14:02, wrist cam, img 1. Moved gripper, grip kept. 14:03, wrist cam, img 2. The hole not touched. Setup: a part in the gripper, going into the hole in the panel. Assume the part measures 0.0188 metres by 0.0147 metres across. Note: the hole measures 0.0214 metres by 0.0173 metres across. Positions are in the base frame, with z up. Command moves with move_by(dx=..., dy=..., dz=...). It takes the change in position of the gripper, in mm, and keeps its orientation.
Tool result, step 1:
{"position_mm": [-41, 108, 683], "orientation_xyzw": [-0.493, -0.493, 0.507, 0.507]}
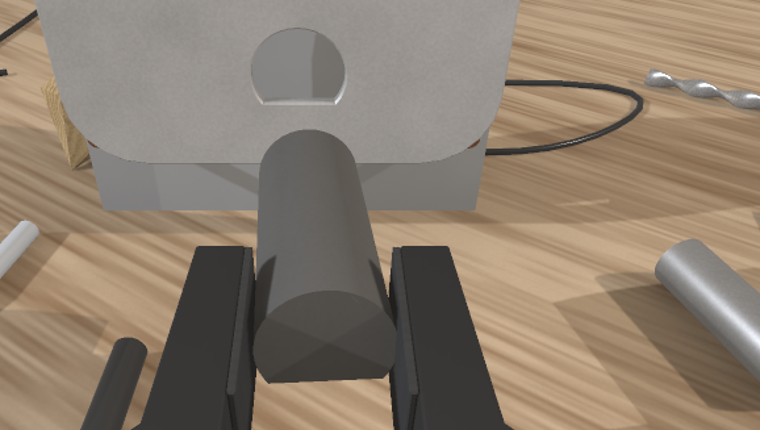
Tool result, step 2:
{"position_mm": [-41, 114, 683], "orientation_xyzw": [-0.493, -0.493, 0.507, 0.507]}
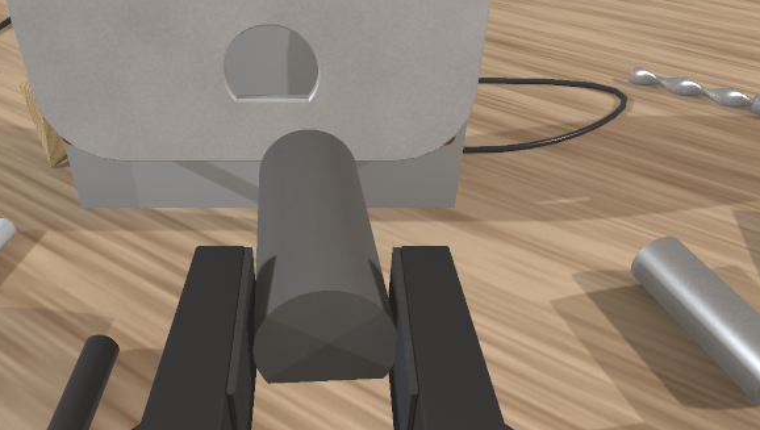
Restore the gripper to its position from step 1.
move_by(dx=0, dy=-6, dz=0)
